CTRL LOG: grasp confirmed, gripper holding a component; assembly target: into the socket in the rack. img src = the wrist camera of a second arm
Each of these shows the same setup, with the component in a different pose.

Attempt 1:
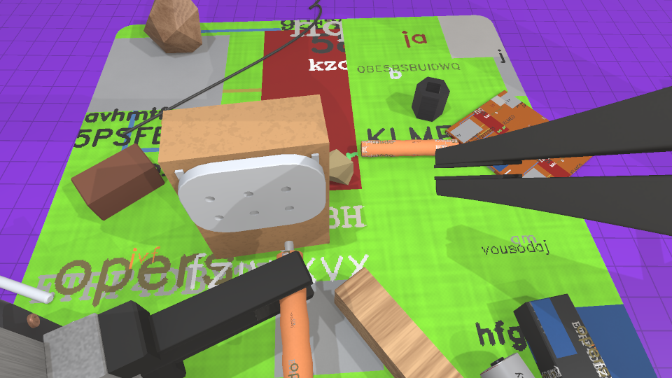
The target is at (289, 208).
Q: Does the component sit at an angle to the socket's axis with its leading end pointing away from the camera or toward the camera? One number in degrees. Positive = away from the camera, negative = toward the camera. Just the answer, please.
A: -2.3
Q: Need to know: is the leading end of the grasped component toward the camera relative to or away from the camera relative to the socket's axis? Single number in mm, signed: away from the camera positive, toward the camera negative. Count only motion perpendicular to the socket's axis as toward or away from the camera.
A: 0.2

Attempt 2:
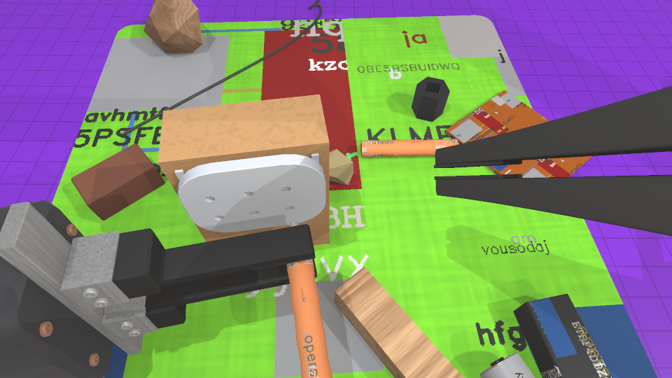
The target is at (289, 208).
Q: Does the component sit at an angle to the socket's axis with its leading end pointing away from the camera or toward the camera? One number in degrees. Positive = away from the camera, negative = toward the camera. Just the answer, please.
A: -3.6
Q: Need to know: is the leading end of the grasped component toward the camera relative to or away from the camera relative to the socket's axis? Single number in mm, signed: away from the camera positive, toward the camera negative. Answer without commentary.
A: -0.6

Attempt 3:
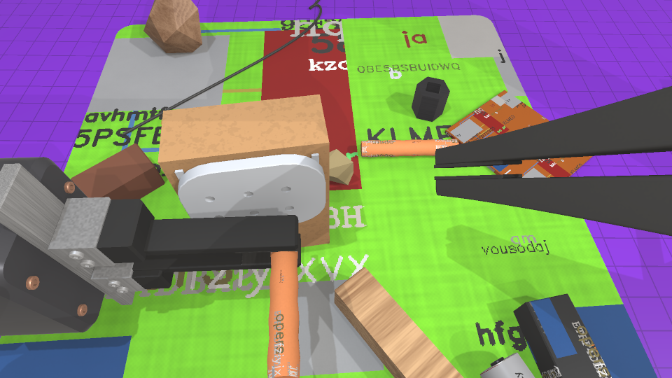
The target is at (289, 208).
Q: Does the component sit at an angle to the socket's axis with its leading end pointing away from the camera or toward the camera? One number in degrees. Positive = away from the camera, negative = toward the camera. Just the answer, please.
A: 9.2
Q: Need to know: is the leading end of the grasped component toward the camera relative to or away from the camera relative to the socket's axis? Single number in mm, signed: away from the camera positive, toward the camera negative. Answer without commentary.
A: 0.0

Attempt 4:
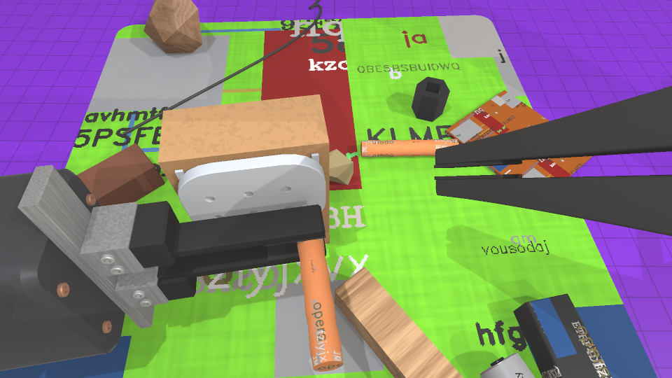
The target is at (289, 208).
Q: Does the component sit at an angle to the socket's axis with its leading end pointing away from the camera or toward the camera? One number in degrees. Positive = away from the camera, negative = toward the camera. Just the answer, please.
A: 7.4
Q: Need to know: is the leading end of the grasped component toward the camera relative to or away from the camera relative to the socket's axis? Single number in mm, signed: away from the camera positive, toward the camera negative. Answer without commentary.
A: -0.6

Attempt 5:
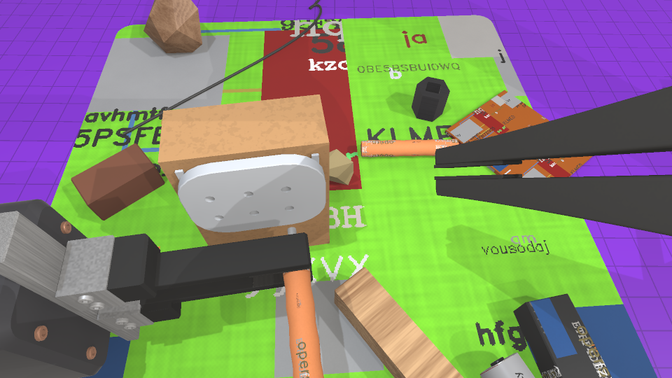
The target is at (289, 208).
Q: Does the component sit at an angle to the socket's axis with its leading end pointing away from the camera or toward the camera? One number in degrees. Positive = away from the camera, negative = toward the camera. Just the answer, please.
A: 0.0
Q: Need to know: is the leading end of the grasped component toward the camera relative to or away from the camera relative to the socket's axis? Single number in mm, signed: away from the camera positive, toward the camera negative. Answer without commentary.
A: 0.0

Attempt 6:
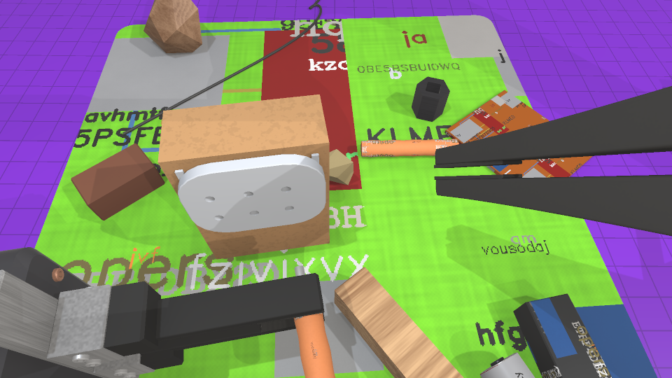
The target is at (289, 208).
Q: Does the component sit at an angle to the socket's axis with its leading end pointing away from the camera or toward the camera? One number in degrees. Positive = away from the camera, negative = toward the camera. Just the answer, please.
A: -0.9
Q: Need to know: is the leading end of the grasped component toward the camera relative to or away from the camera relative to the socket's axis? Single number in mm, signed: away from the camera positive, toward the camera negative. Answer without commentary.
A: -1.4
